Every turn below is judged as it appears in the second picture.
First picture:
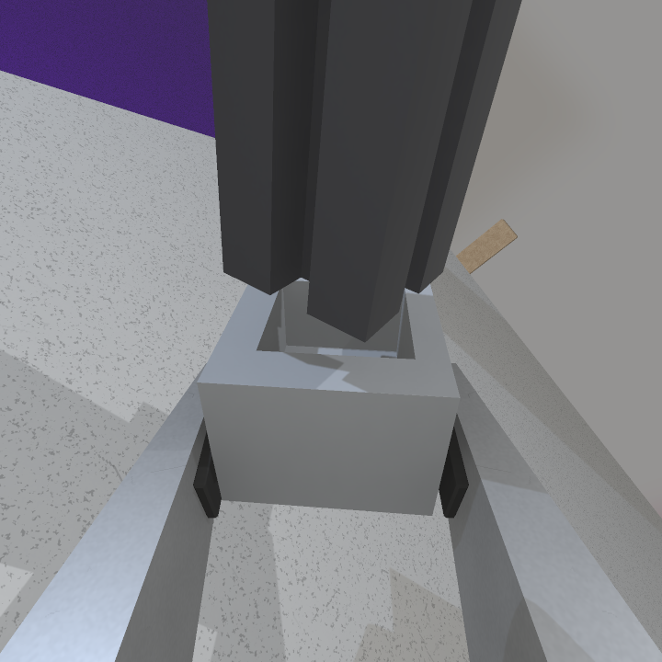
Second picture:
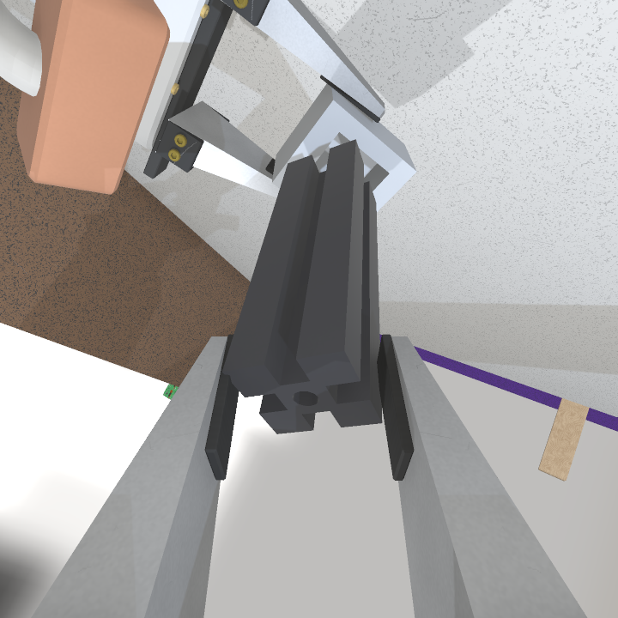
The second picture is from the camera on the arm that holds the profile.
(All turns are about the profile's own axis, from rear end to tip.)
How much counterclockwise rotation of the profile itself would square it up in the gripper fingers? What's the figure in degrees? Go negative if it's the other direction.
-22

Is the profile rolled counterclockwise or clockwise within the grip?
Counterclockwise
